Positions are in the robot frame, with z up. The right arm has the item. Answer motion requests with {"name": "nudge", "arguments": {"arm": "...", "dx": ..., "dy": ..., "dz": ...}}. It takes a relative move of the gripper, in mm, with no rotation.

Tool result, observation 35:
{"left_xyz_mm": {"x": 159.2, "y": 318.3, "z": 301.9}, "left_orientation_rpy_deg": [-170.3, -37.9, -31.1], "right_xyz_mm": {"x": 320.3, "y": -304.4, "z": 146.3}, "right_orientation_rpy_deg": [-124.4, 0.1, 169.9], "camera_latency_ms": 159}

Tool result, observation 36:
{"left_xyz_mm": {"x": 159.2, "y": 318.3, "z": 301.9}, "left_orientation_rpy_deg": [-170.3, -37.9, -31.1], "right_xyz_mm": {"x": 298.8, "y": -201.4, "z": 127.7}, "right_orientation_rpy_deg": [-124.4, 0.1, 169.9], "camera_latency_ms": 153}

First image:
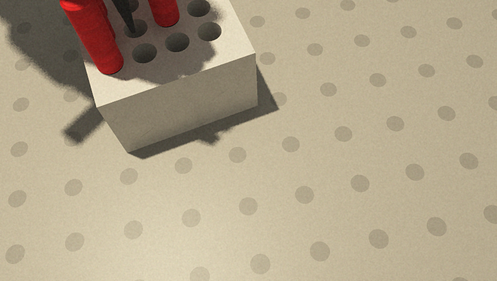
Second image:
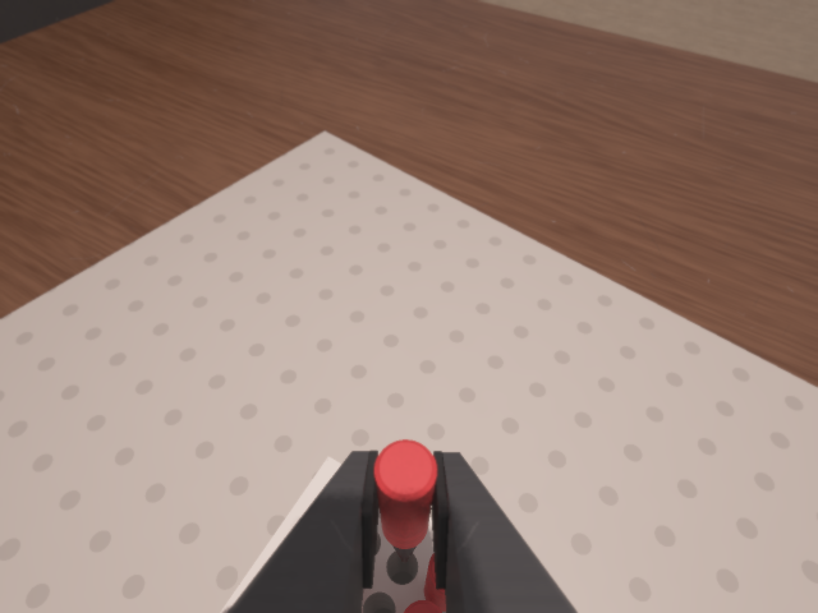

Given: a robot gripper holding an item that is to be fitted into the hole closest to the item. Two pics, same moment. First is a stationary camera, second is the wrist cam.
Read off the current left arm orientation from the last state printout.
[-170.3, -37.9, -31.1]

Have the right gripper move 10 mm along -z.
{"name": "nudge", "arguments": {"arm": "right", "dx": 0.0, "dy": 0.0, "dz": -10.0}}
